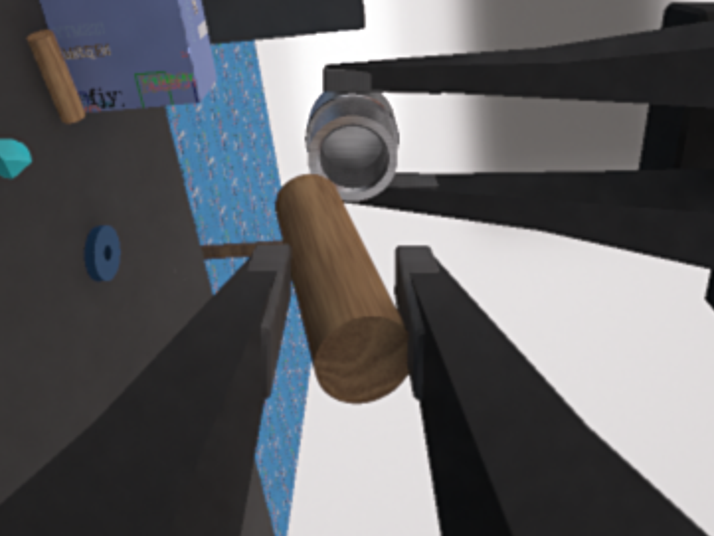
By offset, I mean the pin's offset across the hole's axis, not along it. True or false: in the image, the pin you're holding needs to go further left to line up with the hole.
False
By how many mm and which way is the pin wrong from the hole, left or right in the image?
10 mm left
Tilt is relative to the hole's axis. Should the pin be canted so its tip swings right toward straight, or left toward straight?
Right
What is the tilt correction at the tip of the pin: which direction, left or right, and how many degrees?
Right, 11°
